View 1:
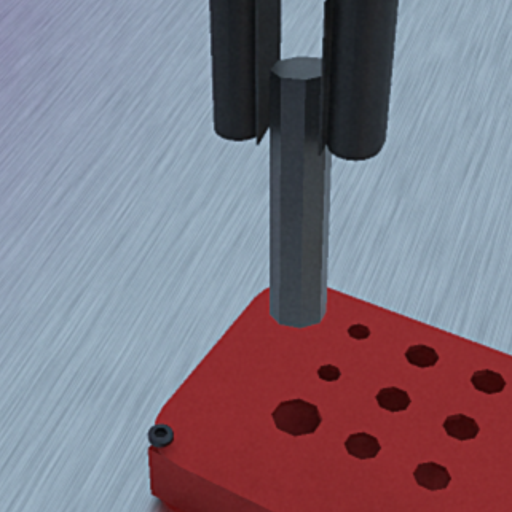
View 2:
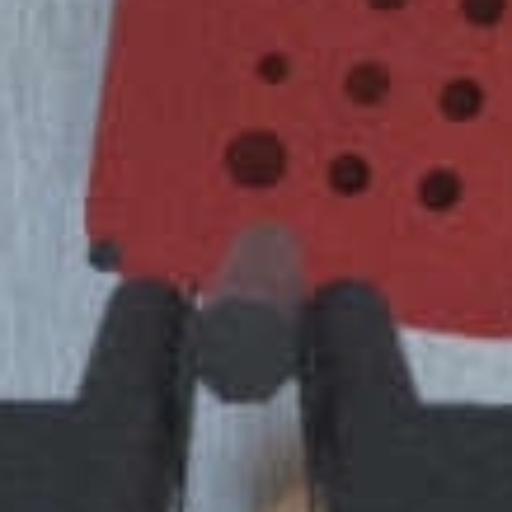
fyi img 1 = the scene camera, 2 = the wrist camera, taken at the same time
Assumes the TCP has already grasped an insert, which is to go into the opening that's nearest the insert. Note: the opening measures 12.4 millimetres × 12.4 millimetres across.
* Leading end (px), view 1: (297, 312)
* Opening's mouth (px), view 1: (296, 417)
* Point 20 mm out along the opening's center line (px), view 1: (301, 364)
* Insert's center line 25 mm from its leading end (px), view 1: (299, 217)
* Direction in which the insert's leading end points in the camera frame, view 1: [0.08, 0.83, 0.55]
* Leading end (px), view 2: (264, 258)
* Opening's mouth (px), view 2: (256, 160)
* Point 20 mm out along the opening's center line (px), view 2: (260, 187)
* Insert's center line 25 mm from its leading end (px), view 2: (257, 289)
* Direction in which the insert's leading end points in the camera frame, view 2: [0.09, -0.12, 0.99]
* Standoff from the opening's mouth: 42.9 mm
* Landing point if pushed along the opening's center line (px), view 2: (254, 187)
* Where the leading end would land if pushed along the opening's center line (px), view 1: (289, 432)
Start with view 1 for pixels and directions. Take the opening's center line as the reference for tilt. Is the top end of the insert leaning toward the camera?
No
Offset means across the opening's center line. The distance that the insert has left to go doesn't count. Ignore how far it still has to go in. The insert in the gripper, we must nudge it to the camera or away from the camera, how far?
Away from the camera, 5.4 mm.
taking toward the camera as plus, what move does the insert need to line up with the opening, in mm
-5.4 mm
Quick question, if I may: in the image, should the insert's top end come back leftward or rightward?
It should come back 3° rightward.
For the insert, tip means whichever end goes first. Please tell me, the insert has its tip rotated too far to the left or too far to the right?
Too far to the right.
